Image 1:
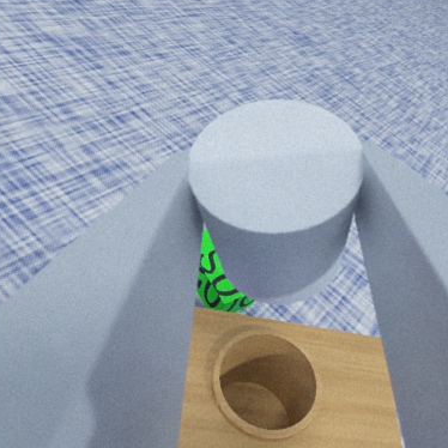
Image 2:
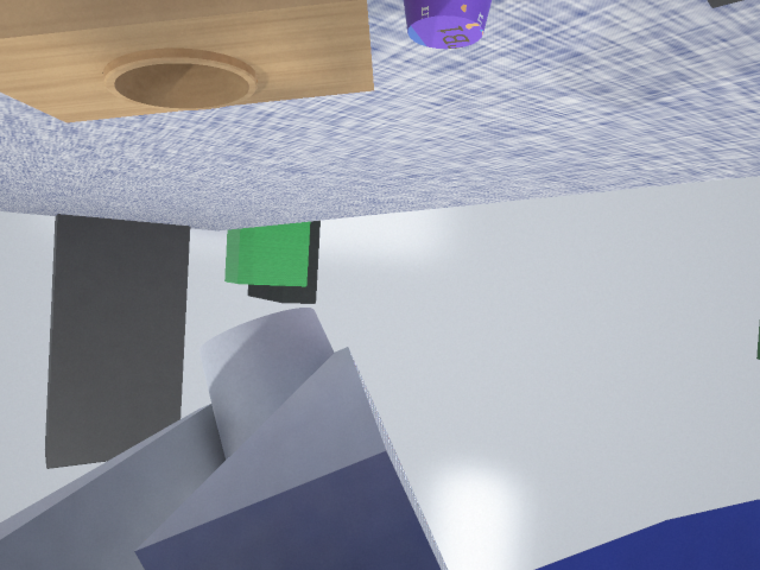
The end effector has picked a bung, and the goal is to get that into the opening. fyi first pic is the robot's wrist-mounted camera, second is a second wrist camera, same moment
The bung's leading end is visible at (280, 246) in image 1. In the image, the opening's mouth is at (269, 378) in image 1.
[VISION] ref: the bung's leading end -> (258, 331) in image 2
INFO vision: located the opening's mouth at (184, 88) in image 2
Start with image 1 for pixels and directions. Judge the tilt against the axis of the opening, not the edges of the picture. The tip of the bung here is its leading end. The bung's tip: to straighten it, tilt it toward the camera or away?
Toward, by 17°.
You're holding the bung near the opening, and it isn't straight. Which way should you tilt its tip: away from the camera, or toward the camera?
toward
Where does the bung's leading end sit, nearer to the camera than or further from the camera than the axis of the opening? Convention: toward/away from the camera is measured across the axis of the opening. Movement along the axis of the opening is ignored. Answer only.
Nearer
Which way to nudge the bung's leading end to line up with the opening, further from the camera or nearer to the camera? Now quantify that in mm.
Further, 7.2 mm
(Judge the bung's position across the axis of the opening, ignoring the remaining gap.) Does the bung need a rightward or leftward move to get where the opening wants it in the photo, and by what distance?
Rightward, 10.5 mm
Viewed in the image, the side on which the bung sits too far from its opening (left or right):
Left
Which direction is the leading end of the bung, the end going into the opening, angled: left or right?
right
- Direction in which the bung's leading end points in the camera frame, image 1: [0.00, 0.66, 0.75]
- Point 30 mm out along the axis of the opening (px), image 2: (198, 217)
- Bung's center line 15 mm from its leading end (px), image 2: (280, 393)
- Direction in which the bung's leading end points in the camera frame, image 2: [-0.37, -0.91, 0.19]
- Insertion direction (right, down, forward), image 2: [-0.10, -0.99, -0.02]
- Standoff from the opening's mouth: 57.7 mm
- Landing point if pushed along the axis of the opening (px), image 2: (232, 77)
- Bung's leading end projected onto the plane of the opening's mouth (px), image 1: (226, 383)
